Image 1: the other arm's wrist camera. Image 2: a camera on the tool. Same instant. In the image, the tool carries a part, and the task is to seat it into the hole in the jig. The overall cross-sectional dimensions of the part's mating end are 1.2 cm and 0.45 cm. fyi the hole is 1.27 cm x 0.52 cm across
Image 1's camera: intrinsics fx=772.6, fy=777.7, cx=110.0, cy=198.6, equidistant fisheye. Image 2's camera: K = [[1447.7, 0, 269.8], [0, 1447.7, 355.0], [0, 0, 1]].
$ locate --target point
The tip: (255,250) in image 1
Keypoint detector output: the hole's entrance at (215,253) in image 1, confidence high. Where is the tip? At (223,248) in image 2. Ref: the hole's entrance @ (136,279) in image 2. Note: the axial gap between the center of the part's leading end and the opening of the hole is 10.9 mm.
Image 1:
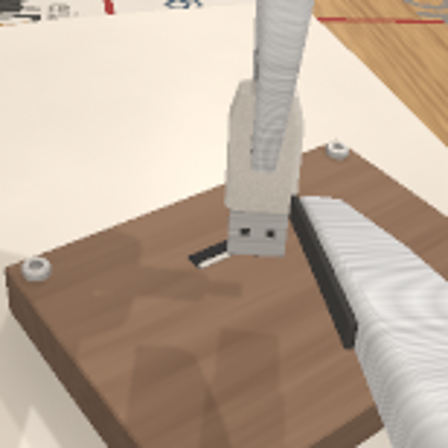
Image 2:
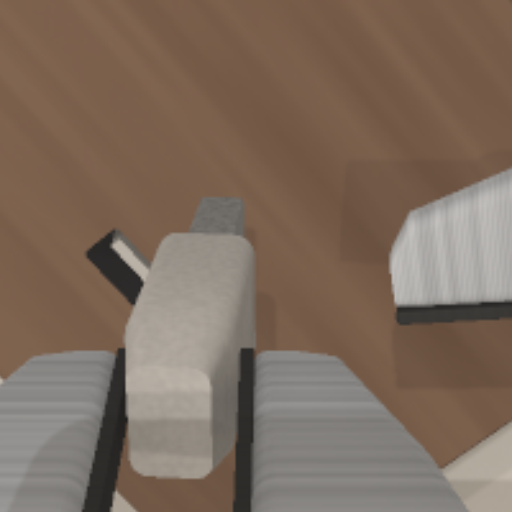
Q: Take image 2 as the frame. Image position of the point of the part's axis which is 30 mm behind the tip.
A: (181,385)
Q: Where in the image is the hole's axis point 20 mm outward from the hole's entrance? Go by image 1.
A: (222,182)
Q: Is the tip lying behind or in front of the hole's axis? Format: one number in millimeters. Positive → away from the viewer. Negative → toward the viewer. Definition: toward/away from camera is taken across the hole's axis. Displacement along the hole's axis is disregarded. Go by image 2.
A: -9.8
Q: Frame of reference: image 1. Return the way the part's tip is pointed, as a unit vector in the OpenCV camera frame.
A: [0.03, 0.86, 0.51]
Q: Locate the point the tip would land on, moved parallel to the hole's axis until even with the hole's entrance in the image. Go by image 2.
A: (226,213)
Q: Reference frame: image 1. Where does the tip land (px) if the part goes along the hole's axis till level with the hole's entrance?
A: (249,288)
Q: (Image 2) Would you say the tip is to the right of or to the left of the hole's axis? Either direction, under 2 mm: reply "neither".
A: Right
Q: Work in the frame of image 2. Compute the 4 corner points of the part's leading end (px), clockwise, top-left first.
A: (201,195), (244,197), (245,300), (204,298)
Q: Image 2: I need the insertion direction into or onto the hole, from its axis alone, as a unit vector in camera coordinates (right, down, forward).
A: [0.00, -0.44, 0.90]
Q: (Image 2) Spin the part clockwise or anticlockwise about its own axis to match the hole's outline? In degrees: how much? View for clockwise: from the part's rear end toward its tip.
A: Anticlockwise, 40°
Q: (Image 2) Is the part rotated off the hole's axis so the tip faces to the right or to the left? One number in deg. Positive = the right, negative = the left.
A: 5
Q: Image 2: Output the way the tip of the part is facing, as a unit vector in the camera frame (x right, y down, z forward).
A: [0.10, -0.47, 0.88]
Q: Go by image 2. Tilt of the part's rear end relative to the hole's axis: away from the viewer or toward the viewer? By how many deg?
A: Away, 3°
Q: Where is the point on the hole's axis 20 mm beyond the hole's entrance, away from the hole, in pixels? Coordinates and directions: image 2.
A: (120,355)
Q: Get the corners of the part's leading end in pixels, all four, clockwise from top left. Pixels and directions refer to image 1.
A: (227,242), (283,245), (284,257), (226,254)
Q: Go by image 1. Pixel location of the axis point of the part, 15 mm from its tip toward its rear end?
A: (260,188)
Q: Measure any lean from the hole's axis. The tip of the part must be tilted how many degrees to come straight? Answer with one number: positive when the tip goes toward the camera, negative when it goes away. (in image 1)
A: -5°
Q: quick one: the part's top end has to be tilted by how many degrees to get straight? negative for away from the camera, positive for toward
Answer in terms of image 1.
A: +5°
